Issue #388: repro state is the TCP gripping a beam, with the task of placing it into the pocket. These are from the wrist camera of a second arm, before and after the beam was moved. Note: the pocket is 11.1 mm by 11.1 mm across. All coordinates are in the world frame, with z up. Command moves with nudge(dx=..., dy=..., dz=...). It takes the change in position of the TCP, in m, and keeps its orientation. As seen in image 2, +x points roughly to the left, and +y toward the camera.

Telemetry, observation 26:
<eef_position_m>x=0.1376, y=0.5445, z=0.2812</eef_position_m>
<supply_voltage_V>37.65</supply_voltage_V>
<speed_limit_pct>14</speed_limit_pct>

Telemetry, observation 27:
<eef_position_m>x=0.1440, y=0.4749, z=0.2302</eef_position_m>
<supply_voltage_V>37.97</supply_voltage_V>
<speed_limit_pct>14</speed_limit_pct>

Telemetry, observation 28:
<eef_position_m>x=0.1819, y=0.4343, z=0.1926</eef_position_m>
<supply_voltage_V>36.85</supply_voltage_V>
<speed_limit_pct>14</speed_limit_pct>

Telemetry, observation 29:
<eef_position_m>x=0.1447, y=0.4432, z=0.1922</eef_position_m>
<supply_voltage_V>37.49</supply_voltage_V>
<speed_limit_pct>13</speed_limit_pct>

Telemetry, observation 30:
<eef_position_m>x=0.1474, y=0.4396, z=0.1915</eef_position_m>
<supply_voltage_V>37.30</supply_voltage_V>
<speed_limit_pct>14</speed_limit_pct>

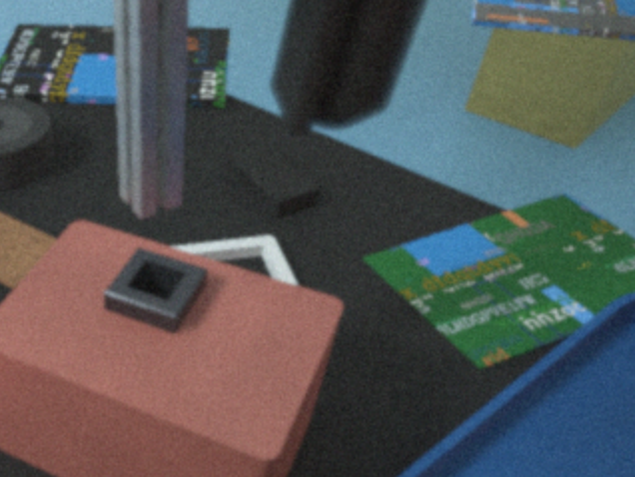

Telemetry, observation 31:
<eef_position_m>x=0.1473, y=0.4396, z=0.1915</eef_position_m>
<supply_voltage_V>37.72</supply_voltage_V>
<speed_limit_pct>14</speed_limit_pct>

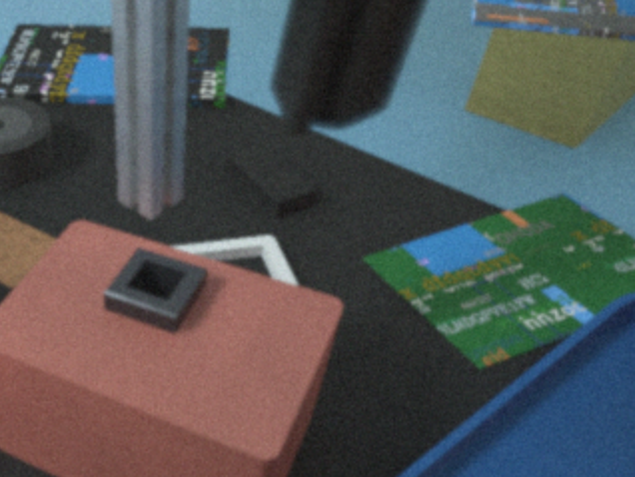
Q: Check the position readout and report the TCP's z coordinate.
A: 0.1915
